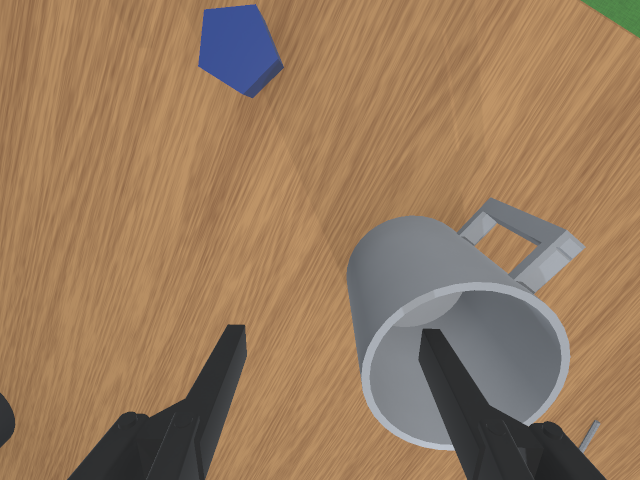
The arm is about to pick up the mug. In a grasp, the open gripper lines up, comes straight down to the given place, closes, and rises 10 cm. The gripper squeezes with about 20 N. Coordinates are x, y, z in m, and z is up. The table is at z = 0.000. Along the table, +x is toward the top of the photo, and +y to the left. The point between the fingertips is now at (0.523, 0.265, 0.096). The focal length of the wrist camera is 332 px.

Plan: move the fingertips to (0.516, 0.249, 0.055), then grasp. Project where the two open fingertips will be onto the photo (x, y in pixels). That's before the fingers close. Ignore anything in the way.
(293, 305) and (428, 308)

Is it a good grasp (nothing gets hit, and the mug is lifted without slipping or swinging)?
Yes.
